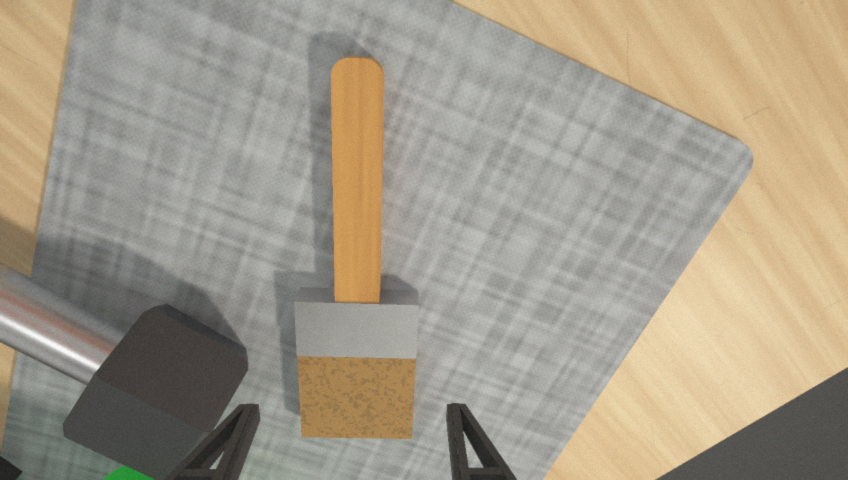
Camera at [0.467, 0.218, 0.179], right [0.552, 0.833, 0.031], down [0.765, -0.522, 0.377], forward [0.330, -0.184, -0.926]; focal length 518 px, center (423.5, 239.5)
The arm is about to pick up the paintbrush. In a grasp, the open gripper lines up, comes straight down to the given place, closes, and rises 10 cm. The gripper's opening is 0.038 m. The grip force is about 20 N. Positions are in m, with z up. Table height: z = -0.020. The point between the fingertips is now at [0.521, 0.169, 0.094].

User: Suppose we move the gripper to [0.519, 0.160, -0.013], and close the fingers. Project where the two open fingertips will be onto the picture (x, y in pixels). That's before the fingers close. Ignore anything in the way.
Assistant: [310, 234] and [406, 235]

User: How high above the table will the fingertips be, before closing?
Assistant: 0.007 m

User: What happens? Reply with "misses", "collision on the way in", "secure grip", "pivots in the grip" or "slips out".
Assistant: secure grip

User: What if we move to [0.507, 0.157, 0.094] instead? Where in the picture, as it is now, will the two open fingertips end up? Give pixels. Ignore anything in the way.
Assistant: [171, 395] and [362, 395]

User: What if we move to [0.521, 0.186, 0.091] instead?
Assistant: [331, 361] and [518, 361]

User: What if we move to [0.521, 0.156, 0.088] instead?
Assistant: [222, 420] and [397, 420]

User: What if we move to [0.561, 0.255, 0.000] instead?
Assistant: [583, 199] and [684, 200]
